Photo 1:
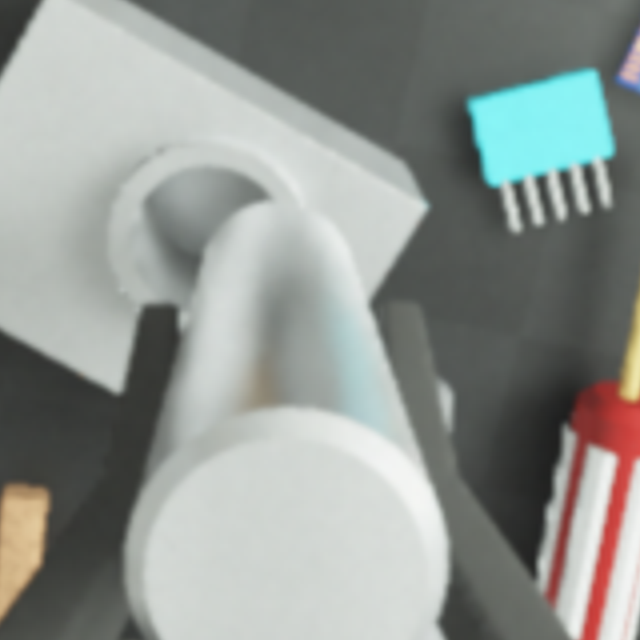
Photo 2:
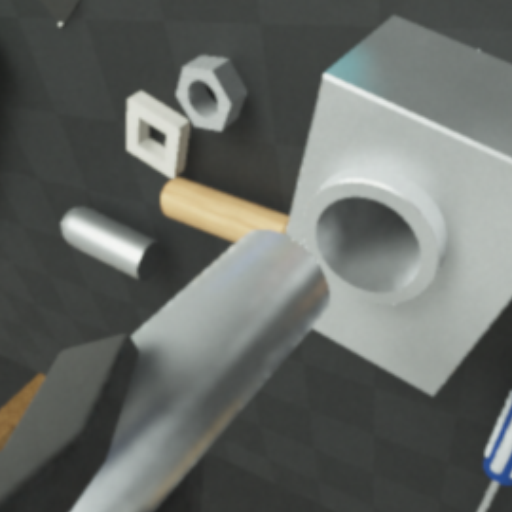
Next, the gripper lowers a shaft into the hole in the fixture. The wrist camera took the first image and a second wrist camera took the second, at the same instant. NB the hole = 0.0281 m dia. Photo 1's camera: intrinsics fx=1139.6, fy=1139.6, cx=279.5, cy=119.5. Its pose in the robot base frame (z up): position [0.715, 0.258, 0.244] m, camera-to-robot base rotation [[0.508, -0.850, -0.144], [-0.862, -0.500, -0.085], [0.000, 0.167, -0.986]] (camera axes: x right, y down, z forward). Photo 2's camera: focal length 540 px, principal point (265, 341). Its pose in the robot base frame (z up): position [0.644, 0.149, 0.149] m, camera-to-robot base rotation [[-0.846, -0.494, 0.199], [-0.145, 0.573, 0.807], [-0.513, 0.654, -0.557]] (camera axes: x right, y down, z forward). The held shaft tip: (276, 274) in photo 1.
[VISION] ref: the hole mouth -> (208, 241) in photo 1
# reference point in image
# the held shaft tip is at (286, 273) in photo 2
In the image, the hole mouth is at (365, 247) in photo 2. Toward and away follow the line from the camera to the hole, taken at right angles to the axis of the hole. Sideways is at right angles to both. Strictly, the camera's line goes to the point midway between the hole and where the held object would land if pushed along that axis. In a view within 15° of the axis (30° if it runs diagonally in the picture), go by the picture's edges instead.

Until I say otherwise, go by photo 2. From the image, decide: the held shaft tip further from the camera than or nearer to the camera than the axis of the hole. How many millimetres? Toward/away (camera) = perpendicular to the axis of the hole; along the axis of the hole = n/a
7 mm nearer
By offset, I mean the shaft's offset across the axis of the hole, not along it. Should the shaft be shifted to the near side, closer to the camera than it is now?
No
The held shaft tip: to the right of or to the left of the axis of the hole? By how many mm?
11 mm left
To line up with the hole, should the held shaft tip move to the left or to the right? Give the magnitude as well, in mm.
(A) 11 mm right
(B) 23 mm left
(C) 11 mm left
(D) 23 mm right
A
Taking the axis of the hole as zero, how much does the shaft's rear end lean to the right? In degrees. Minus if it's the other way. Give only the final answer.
-4
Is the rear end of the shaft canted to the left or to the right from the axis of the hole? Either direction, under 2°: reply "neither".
Left
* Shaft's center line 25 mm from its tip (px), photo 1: (278, 316)
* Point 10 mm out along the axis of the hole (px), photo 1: (205, 258)
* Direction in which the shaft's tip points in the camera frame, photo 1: [-0.01, -0.09, 1.00]
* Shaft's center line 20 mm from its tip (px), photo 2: (227, 333)
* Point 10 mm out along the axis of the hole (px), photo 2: (348, 270)
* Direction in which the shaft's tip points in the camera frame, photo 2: [0.58, -0.63, 0.51]
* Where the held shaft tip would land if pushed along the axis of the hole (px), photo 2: (344, 203)
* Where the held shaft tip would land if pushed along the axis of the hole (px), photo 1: (277, 226)
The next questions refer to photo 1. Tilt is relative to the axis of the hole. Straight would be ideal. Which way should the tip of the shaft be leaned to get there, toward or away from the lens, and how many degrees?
Toward the lens, 5°
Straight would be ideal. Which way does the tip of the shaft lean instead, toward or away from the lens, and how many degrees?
Away from the lens, 5°
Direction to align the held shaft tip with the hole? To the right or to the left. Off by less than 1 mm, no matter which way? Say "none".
Left
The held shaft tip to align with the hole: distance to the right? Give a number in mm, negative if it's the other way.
-12
